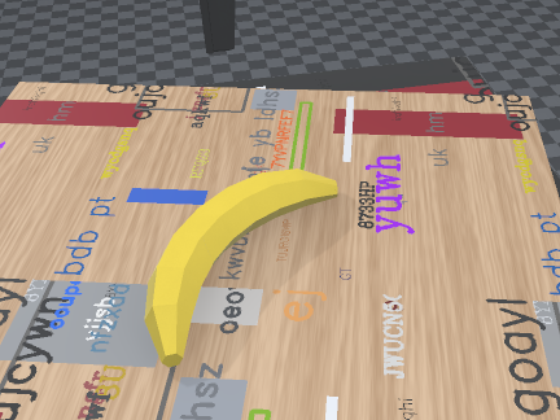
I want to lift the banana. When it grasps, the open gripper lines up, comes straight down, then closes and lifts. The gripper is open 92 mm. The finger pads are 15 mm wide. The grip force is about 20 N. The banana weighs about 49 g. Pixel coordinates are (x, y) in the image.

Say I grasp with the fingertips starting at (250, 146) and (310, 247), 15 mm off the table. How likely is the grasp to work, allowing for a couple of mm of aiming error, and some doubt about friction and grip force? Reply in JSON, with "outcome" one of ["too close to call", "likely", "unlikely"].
{"outcome": "too close to call"}
